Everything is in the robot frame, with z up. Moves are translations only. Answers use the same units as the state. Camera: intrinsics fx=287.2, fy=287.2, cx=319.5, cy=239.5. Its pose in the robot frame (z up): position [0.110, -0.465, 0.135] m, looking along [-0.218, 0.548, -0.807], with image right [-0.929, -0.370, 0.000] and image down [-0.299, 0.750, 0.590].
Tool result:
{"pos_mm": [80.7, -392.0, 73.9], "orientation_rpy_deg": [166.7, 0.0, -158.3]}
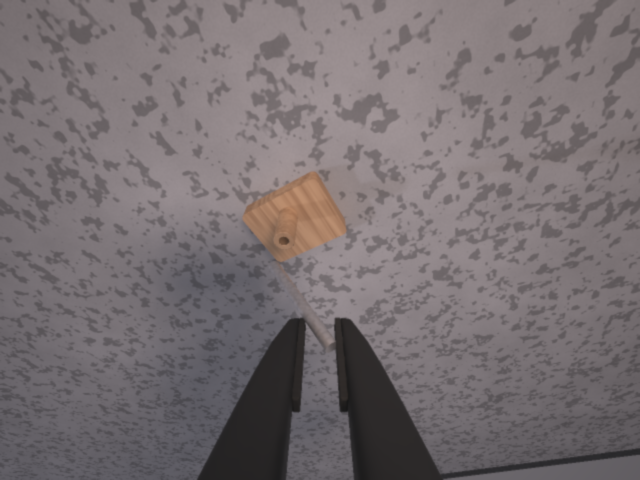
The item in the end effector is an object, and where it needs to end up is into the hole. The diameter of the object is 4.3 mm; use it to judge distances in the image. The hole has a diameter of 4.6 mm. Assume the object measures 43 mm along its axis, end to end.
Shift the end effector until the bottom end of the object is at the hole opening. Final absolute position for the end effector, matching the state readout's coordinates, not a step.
[78.4, -392.9, 57.8]

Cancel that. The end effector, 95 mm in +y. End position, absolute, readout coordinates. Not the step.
[80.7, -297.0, 73.9]
